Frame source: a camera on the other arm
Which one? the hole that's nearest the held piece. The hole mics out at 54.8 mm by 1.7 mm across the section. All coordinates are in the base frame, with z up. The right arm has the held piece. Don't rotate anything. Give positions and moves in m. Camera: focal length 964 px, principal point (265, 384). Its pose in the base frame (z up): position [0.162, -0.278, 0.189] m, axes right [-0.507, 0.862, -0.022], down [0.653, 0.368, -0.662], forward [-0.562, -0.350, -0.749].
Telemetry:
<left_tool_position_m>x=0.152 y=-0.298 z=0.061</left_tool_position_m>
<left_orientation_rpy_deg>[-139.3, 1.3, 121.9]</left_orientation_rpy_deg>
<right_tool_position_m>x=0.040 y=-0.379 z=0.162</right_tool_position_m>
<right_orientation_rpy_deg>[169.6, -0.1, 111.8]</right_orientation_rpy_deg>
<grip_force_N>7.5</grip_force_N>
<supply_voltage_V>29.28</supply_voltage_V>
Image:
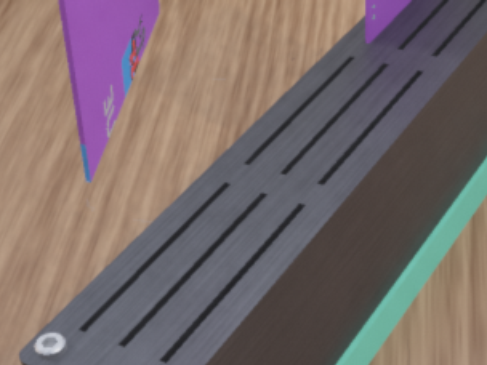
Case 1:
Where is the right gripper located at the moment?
x=0.040 y=-0.379 z=0.162
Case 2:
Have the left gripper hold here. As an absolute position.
x=0.152 y=-0.298 z=0.061
